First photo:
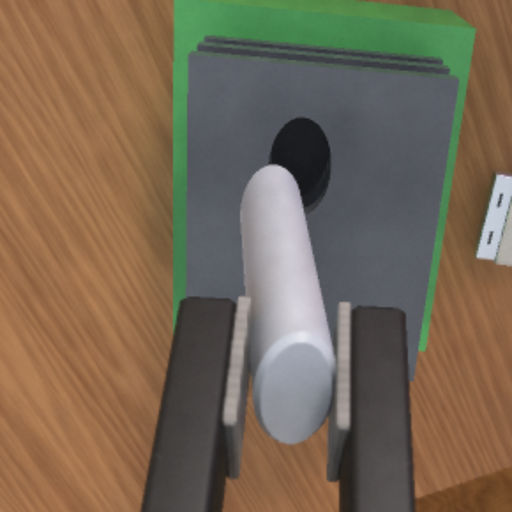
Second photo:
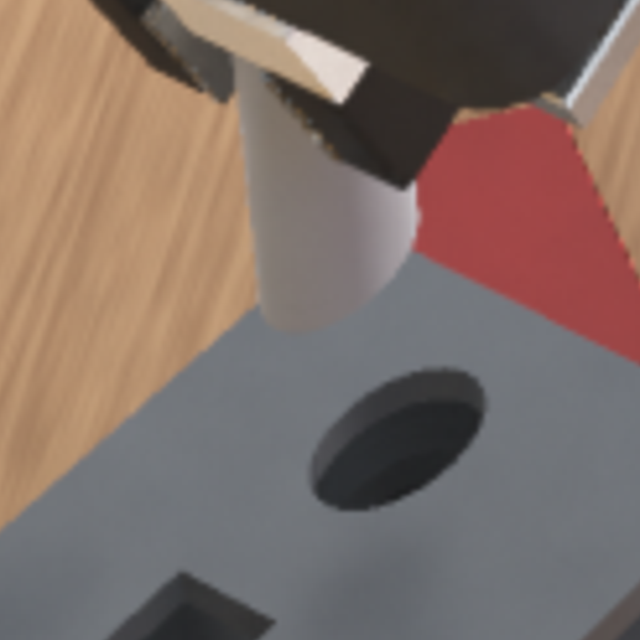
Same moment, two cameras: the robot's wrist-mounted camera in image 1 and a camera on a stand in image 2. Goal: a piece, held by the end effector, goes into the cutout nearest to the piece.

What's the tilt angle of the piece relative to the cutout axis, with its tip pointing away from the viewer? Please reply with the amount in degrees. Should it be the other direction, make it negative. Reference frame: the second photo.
12
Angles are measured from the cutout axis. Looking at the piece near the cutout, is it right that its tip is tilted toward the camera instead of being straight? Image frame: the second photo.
No
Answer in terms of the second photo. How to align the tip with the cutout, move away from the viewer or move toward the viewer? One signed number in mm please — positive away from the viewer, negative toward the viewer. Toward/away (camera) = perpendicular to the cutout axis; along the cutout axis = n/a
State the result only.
-2.8
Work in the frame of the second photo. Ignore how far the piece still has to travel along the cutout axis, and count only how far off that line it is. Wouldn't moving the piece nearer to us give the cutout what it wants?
Yes
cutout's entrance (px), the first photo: (299, 168)
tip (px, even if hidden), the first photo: (270, 211)
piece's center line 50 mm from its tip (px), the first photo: (292, 369)
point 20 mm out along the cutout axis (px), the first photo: (297, 196)
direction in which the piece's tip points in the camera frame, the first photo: [-0.18, -0.53, 0.83]
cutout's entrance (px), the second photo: (398, 438)
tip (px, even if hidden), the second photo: (339, 263)
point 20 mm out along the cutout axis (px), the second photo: (388, 318)
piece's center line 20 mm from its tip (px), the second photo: (330, 164)
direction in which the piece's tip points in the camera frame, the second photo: [-0.09, 0.59, 0.80]
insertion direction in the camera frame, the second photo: [-0.06, 0.74, 0.67]
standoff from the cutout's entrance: 27.0 mm
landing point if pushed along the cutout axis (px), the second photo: (353, 425)
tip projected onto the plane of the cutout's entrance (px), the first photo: (277, 171)
